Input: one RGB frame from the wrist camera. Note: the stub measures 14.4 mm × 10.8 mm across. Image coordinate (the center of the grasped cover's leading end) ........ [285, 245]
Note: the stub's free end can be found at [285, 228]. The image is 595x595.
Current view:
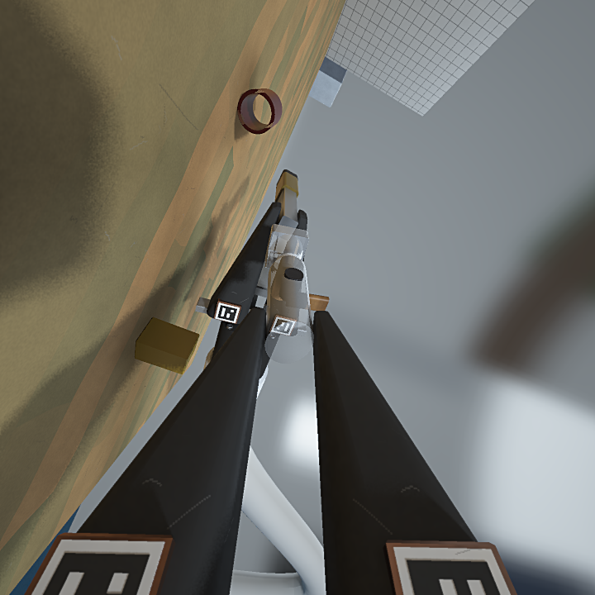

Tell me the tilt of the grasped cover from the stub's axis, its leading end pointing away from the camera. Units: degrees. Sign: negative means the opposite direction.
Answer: -4
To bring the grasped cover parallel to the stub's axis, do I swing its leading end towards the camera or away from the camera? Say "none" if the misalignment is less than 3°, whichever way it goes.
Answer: Away
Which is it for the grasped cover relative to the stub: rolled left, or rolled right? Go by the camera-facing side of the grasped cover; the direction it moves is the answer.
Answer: Left
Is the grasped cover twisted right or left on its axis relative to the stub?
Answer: Left
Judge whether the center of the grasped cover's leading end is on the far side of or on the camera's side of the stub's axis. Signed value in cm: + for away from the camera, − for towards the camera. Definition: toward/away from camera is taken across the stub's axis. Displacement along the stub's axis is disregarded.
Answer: +0.03
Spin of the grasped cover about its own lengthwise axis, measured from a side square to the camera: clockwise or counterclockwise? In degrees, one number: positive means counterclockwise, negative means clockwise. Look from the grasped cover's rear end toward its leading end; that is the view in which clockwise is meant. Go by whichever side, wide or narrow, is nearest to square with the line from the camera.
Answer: -15
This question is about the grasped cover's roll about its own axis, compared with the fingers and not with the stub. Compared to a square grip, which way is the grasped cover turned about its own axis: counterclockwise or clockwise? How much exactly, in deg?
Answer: 12° clockwise
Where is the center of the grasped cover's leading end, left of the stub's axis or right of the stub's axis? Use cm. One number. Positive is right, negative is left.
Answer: +0.01
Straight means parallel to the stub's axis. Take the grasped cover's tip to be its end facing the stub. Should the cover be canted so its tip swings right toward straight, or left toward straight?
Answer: Right
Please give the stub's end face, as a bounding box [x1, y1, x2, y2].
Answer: [273, 215, 298, 241]
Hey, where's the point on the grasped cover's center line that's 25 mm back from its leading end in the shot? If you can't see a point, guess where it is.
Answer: [286, 271]
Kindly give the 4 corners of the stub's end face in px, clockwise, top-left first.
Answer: [283, 215], [298, 222], [288, 241], [273, 234]
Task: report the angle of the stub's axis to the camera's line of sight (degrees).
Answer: 24
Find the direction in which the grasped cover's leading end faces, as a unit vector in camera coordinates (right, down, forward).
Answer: [-0.05, -0.66, 0.75]
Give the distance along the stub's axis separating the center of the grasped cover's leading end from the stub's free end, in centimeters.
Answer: 2.20
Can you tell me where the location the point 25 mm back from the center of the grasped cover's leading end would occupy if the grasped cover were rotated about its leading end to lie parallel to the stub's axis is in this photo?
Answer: [285, 268]
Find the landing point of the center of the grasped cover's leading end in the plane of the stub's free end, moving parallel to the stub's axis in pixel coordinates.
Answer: [286, 229]
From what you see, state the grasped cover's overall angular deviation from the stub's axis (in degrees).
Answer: 4
